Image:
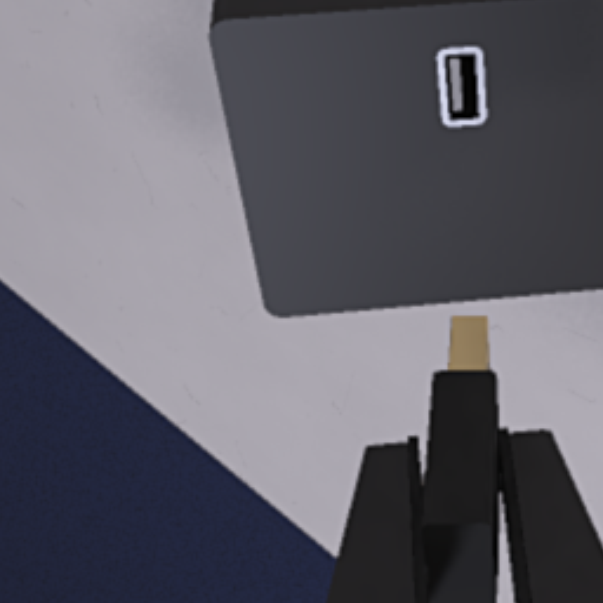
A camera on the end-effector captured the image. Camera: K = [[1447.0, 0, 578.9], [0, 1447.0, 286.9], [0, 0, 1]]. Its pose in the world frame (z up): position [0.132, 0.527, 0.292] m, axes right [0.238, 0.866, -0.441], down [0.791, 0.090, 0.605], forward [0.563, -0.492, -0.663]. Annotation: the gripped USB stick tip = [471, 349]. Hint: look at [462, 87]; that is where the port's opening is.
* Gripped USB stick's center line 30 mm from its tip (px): [461, 541]
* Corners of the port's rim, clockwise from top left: [443, 54], [476, 52], [480, 118], [448, 121]
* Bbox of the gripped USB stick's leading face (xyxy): [451, 314, 491, 382]
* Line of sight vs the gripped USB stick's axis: 45°
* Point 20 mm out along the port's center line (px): [471, 164]
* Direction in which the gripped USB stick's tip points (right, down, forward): [-0.02, -0.67, 0.74]
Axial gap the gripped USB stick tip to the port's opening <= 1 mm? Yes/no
No
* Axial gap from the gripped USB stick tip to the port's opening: 0.0599 m
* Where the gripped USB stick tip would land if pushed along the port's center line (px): [443, 79]
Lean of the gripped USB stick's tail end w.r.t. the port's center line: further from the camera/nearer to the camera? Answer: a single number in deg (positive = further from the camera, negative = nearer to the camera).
0
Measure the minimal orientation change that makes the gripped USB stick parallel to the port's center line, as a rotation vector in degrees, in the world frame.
[-6, 2, 0]
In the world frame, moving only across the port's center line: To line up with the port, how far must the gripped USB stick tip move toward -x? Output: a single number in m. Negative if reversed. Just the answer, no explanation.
-0.0022
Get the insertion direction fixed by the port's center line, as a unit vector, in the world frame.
[-0.14, -0.53, -0.83]
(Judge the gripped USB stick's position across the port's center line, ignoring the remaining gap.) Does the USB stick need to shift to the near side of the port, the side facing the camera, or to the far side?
far
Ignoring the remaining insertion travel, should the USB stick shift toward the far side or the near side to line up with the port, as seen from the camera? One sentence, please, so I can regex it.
It should shift toward the far side.
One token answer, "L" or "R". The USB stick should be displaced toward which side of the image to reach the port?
R
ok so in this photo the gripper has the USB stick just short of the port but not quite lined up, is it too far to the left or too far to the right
too far to the left
